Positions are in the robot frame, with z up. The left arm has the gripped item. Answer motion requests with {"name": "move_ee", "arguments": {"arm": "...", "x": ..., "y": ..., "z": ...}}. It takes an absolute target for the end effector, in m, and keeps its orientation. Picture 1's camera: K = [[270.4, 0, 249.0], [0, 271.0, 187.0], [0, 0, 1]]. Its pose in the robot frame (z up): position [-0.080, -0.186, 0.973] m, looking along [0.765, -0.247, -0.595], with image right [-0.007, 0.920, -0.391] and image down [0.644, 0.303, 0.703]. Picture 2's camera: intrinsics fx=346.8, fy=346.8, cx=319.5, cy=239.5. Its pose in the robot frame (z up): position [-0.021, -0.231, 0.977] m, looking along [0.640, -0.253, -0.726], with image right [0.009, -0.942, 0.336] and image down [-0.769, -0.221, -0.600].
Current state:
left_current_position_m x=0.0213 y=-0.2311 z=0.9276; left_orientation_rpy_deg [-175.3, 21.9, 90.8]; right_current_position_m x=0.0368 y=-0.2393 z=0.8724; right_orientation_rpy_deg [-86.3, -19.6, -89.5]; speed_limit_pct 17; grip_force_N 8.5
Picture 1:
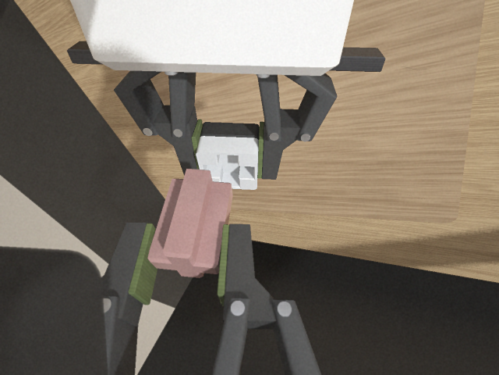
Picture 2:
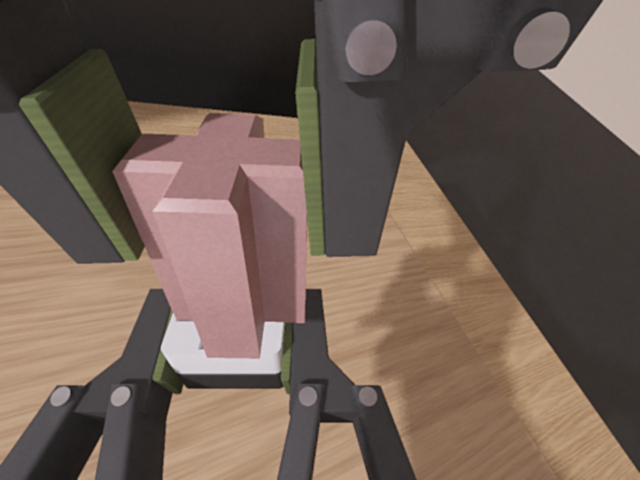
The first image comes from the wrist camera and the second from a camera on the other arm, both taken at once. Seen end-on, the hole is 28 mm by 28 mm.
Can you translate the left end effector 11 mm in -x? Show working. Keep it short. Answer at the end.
Now at x=0.0213 y=-0.2311 z=0.9276
Move by x=-0.0110 y=0.0000 z=0.0000
x: 0.0213 - 0.0110 = 0.0103
y: -0.2311 + 0.0000 = -0.2311
z: 0.9276 + 0.0000 = 0.9276
=> {"name": "move_ee", "arguments": {"arm": "left", "x": 0.0103, "y": -0.2311, "z": 0.9276}}
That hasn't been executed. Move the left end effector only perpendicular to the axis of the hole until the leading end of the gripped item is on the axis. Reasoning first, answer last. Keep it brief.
Now at x=0.0213 y=-0.2311 z=0.9276
Move by x=0.0131 y=0.0083 z=-0.0043
x: 0.0213 + 0.0131 = 0.0344
y: -0.2311 + 0.0083 = -0.2228
z: 0.9276 - 0.0043 = 0.9233
=> {"name": "move_ee", "arguments": {"arm": "left", "x": 0.0344, "y": -0.2228, "z": 0.9233}}
